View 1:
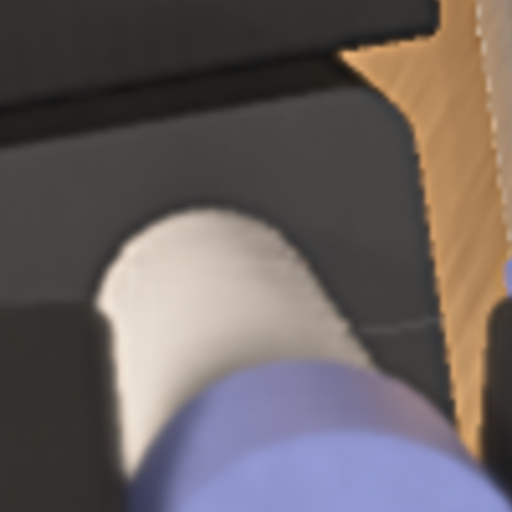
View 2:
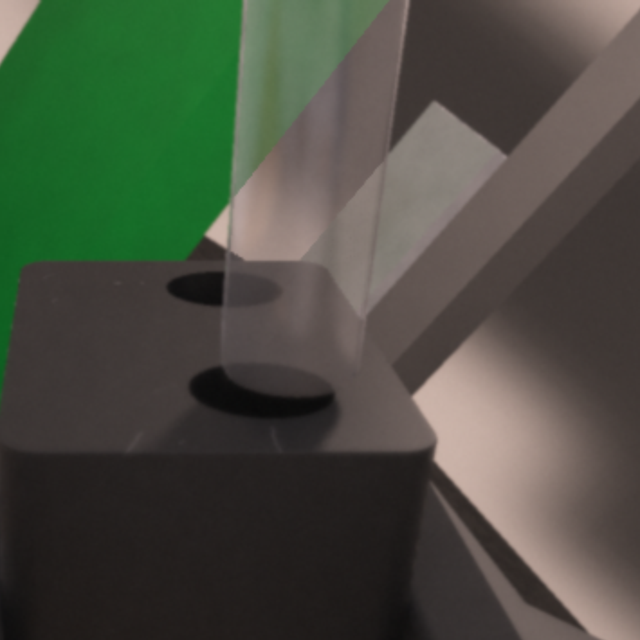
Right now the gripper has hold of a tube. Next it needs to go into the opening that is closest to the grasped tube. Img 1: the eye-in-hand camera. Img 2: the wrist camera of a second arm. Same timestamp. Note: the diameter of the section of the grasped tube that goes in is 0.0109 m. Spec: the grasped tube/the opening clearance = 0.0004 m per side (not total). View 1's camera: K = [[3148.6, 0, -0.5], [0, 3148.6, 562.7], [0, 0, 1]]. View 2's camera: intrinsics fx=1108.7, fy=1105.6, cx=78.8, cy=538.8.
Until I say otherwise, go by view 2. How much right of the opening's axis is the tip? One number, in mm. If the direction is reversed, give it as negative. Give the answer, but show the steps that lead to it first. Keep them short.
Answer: Tip at [287, 372], opening at [261, 389]
Gap along the axis ≈ 1.5 mm
Pushed straight in, it lands at [286, 389]
Its miss has a component of 24.7 px right
Scale that way ≈ 12.6 px/mm
Offset = 24.7 / 12.6 = 2.0 mm
Answer: 2.0
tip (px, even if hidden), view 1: [207, 319]
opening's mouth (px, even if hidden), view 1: [209, 353]
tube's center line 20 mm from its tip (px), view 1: [241, 400]
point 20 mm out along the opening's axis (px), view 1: [238, 437]
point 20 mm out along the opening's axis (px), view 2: [284, 128]
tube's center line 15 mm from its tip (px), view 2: [307, 179]
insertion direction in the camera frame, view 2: [0.00, 0.86, 0.50]
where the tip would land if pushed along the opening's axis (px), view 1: [205, 314]
